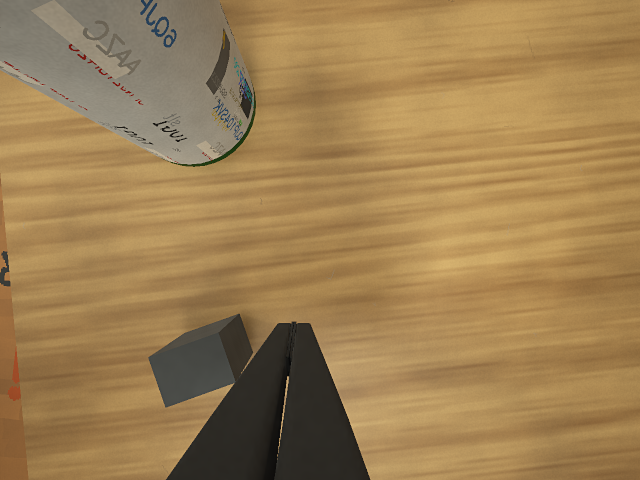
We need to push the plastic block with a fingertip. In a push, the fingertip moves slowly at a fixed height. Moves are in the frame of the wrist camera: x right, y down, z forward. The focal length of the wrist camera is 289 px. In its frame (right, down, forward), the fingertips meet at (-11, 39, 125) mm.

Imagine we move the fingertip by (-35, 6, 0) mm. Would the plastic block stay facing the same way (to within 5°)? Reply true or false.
false

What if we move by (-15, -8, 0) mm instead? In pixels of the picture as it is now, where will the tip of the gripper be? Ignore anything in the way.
(260, 311)

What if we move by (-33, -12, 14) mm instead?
(228, 296)

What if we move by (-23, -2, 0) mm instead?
(240, 326)

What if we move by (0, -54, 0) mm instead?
(294, 204)

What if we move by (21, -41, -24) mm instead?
(349, 233)

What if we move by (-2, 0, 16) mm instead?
(293, 319)

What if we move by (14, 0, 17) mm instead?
(326, 319)
